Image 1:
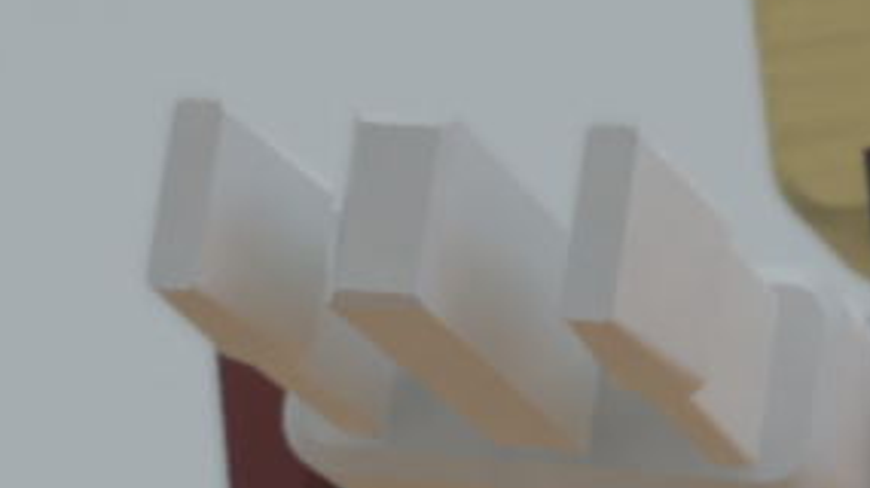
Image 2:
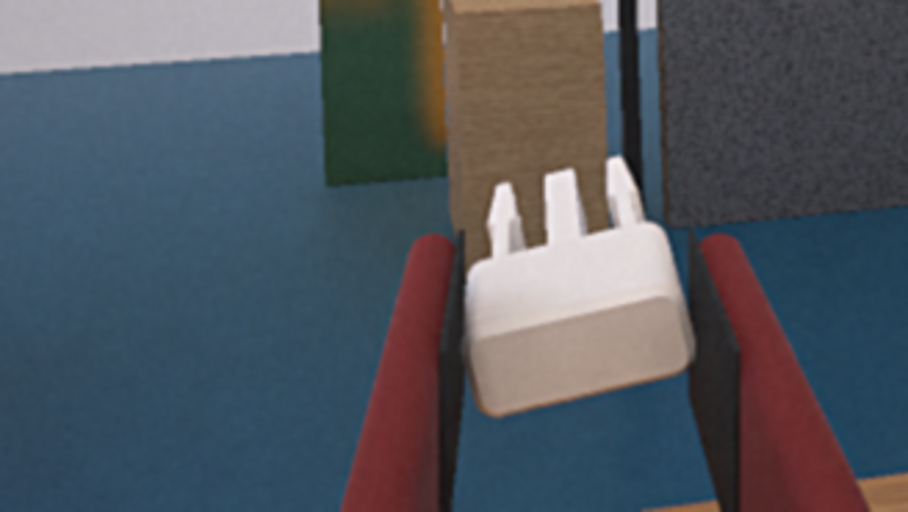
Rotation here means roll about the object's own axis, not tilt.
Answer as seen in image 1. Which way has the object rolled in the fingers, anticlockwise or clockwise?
clockwise
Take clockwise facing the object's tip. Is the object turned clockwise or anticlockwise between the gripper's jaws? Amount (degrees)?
clockwise, 14°
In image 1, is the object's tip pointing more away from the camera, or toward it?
toward
